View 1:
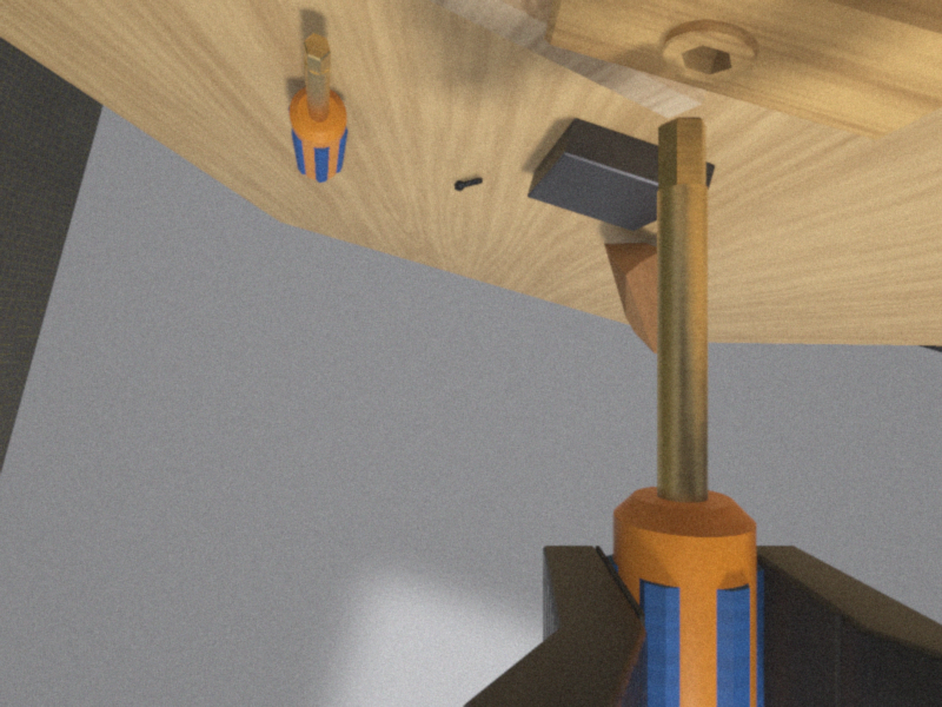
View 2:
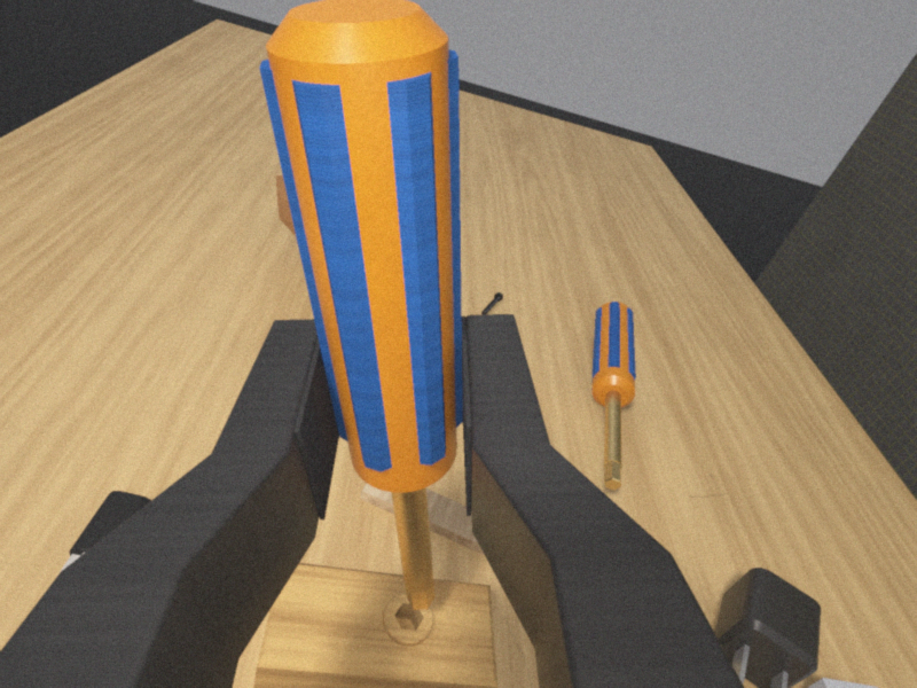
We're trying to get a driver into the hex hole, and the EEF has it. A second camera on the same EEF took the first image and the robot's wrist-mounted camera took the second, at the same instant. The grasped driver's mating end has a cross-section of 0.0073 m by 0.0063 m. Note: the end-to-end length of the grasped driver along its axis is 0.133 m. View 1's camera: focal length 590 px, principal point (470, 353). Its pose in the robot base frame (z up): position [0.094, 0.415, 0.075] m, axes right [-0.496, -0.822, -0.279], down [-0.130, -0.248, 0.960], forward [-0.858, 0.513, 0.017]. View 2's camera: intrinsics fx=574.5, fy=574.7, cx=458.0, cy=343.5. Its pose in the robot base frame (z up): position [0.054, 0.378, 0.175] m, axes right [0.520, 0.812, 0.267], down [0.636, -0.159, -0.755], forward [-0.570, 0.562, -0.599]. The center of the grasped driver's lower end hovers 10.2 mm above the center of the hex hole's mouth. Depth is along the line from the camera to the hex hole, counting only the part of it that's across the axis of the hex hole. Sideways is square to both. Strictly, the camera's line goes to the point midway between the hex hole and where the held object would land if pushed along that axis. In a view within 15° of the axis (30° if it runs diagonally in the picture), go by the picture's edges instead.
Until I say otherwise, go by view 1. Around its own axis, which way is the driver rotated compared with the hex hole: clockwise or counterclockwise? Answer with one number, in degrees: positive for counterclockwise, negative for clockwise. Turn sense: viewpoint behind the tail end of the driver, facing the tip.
0
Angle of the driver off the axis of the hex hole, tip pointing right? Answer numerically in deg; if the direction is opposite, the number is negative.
-16
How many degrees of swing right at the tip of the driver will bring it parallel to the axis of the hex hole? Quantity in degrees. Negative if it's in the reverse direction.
16
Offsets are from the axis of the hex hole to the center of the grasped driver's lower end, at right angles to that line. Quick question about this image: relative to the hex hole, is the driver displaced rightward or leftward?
It's displaced leftward.
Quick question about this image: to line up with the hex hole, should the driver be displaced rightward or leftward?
It should be displaced rightward.
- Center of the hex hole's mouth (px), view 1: (706, 60)
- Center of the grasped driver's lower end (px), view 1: (682, 124)
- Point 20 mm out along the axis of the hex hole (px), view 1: (668, 188)
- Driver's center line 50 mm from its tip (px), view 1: (682, 454)
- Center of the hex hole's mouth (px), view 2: (409, 616)
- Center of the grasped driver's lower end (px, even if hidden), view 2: (420, 598)
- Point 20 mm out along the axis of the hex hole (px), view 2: (426, 578)
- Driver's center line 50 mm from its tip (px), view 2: (407, 478)
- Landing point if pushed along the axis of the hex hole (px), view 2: (412, 616)
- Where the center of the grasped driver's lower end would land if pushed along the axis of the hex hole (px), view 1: (701, 58)
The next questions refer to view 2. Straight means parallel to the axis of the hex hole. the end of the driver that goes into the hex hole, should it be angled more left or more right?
left
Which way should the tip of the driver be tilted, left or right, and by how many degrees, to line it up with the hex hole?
Left, 15 degrees
